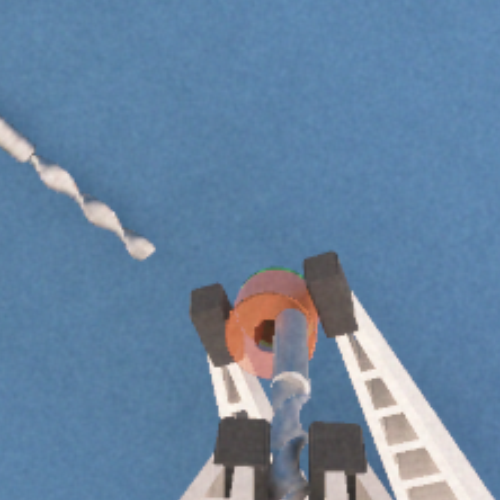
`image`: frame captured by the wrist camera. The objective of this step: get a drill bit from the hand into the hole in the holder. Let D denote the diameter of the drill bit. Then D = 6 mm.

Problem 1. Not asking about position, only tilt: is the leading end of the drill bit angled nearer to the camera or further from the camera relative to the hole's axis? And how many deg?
2.2° nearer
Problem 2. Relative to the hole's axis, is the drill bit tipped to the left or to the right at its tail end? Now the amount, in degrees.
3.5° right
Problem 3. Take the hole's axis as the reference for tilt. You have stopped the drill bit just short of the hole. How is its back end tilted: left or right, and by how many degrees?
Right, 3.5°
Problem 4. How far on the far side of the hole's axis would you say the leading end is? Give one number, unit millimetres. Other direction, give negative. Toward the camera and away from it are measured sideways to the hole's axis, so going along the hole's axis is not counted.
-4.4
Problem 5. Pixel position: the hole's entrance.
(269, 336)
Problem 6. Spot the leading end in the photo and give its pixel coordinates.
(291, 322)
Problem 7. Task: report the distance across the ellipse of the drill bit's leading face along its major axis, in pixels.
26
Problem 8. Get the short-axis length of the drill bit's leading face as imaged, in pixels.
24
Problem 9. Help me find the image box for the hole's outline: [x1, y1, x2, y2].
[253, 320, 286, 352]
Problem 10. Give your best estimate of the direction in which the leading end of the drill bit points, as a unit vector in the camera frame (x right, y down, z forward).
[0.17, -0.19, 0.97]
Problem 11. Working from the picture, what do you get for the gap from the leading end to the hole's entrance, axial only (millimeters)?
2.6
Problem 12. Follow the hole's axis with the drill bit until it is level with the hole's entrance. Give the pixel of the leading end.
(291, 319)
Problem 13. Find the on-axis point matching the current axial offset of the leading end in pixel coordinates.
(268, 340)
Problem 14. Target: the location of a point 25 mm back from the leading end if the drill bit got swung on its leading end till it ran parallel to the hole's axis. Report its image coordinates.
(282, 363)
